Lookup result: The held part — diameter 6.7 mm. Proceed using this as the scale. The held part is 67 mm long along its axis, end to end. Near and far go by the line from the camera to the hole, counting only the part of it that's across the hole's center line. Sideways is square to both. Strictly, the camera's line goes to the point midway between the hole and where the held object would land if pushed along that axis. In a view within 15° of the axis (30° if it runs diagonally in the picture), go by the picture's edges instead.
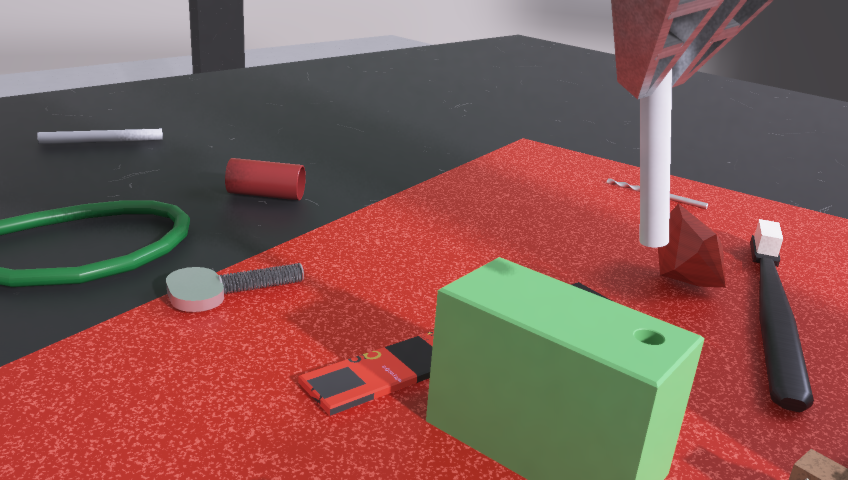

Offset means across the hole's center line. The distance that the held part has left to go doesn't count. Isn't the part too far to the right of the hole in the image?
No
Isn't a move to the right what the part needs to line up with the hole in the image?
Yes
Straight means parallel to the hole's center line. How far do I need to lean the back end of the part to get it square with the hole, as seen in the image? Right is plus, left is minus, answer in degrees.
10°
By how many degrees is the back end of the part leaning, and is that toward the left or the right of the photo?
10°, toward the left.
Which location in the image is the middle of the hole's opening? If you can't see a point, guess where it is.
[649, 336]
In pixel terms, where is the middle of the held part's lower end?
[654, 241]
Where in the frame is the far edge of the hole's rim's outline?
[650, 329]
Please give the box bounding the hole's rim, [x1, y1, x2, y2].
[634, 328, 664, 344]
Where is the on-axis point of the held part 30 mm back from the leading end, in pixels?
[655, 120]
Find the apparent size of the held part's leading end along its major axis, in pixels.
29 px
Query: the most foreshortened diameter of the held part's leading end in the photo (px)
12 px
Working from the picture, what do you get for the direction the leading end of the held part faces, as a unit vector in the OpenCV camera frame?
[0.12, 0.91, 0.41]
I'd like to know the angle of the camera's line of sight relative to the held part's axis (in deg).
65°
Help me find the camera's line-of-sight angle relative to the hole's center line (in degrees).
61°
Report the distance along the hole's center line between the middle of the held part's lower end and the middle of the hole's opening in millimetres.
26.0 mm
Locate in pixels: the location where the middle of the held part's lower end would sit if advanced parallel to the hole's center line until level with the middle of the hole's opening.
[633, 333]
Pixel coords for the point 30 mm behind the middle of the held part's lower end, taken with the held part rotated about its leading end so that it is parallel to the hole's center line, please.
[680, 120]
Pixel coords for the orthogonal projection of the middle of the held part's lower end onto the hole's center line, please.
[670, 243]
